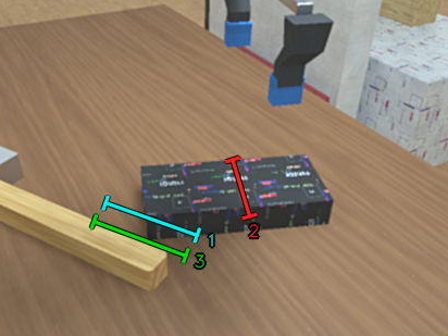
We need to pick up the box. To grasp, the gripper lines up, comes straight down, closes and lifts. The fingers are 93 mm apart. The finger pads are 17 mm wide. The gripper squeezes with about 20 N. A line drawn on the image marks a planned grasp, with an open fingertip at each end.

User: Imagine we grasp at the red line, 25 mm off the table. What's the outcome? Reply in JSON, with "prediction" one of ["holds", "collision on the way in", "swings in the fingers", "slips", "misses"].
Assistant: {"prediction": "holds"}
